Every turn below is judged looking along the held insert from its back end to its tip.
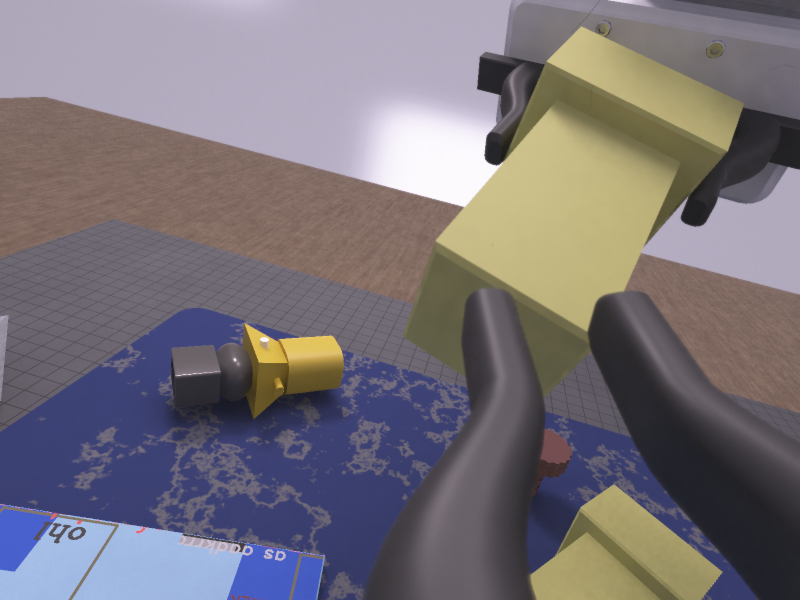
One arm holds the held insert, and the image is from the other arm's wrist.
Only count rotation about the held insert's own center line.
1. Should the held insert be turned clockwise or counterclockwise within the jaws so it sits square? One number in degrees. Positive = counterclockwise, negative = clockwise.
-13.4
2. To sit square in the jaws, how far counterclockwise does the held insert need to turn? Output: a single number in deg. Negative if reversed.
-13.4
